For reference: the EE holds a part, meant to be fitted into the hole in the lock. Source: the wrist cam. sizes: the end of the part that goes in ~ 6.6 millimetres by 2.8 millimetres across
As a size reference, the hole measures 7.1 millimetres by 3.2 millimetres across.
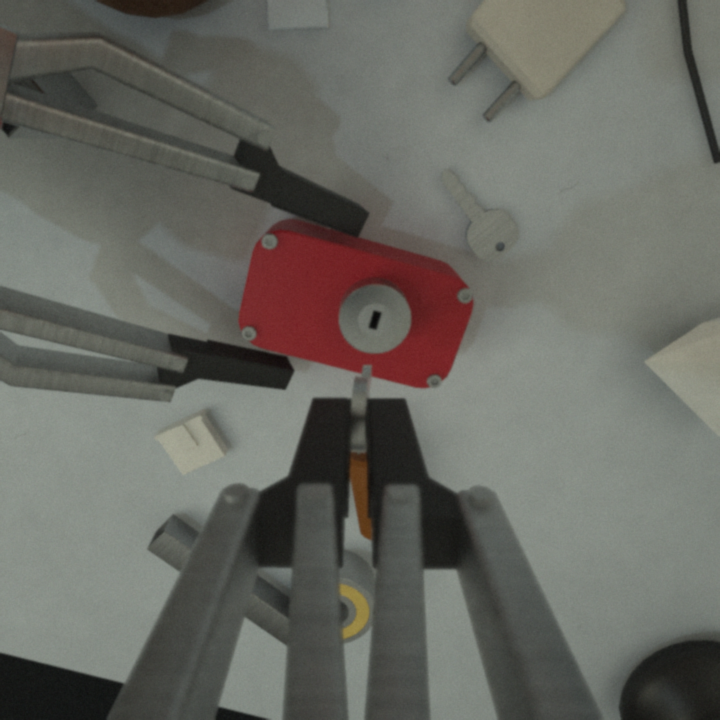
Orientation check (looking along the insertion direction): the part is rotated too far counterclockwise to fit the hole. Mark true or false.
True
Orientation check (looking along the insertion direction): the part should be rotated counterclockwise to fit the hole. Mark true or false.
False
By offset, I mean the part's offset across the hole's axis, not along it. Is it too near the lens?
No
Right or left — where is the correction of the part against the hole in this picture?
Right
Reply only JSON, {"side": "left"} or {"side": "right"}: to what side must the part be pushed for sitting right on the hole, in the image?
{"side": "right"}
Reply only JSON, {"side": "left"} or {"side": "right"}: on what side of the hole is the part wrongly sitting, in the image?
{"side": "left"}
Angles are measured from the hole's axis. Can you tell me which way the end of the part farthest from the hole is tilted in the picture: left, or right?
Left
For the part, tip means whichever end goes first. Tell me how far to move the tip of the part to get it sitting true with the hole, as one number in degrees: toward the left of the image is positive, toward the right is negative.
5°
